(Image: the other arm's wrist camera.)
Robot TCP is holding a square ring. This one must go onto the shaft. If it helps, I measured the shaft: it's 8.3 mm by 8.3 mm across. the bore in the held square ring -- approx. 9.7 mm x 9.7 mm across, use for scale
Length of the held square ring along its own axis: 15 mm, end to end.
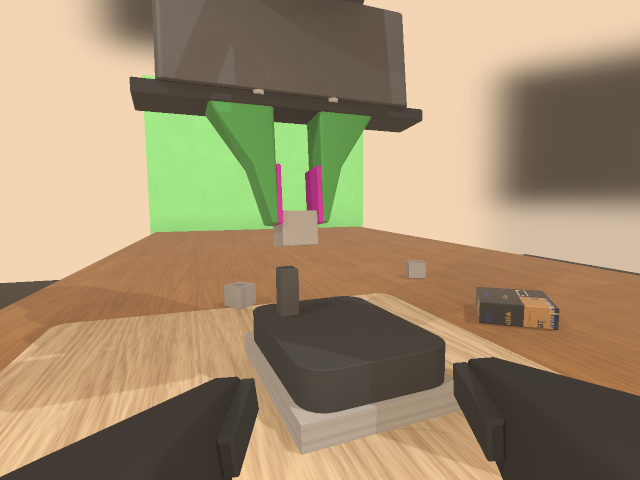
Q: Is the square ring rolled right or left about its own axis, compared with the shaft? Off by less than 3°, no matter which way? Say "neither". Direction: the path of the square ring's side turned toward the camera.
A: neither
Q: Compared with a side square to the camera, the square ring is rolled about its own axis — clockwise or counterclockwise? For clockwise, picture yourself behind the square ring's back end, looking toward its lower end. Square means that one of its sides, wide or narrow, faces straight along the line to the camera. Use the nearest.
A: Counterclockwise
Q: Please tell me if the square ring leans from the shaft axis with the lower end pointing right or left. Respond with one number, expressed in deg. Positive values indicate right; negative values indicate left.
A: 1.6
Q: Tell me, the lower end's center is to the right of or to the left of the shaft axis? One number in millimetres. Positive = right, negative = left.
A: 4
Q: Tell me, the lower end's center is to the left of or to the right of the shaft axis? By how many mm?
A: Right, 4 mm
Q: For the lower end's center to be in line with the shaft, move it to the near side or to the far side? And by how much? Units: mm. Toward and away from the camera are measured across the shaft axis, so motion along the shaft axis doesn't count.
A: Hard to tell from this view: somewhere between 6 mm to the near side and 6 mm to the far side. I'd look again from closer, or from another side.
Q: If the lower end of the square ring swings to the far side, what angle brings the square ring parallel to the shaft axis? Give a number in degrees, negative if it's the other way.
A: 7.4
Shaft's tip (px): (287, 267)
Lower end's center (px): (295, 245)
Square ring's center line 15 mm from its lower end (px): (294, 212)
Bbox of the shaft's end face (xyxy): [277, 265, 296, 269]
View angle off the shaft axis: 80.0°
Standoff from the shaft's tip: 10 mm
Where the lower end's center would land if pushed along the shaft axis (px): (296, 266)
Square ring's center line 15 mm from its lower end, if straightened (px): (295, 212)
